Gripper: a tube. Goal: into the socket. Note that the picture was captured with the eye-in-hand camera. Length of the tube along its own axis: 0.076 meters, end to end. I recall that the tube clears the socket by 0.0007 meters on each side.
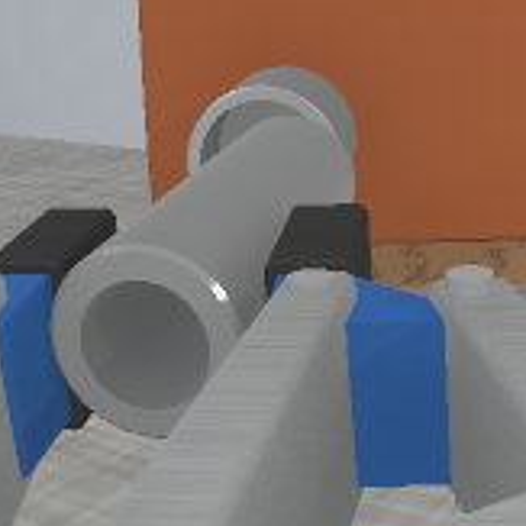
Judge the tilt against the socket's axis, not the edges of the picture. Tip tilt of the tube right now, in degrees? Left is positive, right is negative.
-3°
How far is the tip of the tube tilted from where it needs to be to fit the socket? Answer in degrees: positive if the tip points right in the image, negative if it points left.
+3°
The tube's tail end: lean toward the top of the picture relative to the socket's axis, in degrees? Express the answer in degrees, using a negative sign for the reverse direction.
0
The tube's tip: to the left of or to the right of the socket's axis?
Right
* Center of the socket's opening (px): (263, 164)
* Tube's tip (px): (290, 180)
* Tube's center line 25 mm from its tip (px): (255, 219)
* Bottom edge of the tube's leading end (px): (293, 243)
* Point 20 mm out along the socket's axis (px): (242, 191)
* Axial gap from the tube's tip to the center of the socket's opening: 11 mm
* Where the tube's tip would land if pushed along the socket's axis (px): (300, 165)
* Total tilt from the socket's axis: 3°
